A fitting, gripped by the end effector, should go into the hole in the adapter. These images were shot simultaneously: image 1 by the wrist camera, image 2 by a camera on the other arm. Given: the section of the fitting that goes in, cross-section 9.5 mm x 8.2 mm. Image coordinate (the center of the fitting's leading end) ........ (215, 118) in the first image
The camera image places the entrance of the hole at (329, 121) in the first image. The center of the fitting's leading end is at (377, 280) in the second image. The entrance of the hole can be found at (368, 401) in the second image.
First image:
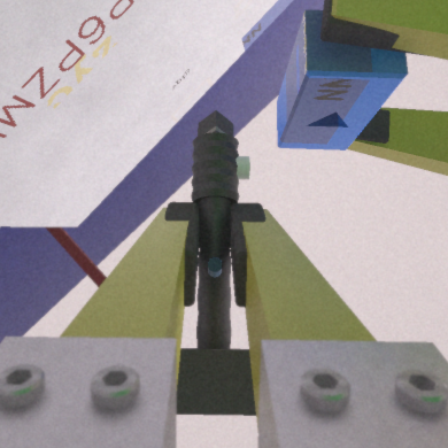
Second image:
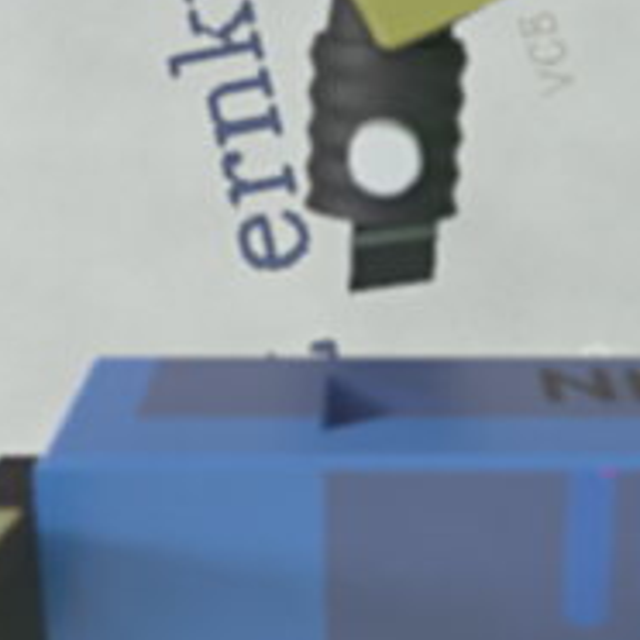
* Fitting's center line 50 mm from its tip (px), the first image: (214, 321)
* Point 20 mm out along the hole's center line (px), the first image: (333, 196)
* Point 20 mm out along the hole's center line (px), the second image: (367, 140)
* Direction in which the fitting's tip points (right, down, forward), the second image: [-0.05, 0.94, 0.34]
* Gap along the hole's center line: 0.4 mm
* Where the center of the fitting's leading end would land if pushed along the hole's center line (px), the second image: (377, 284)
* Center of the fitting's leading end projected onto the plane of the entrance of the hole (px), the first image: (215, 117)

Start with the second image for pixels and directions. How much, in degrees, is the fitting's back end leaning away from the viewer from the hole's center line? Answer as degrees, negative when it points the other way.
-1

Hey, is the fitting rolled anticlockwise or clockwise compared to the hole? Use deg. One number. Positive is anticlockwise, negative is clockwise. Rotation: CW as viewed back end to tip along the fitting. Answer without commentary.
0

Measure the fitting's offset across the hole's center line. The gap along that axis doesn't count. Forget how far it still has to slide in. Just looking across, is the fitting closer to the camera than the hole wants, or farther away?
farther away

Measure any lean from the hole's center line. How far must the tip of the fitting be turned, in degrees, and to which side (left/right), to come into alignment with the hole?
3 degrees, right

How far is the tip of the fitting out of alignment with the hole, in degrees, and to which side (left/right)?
3 degrees, left

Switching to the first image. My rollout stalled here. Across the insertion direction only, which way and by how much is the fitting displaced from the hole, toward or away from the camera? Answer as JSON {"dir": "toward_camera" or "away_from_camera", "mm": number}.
{"dir": "toward_camera", "mm": 4.3}

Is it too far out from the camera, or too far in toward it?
Too far in toward the camera, 4.3 mm.
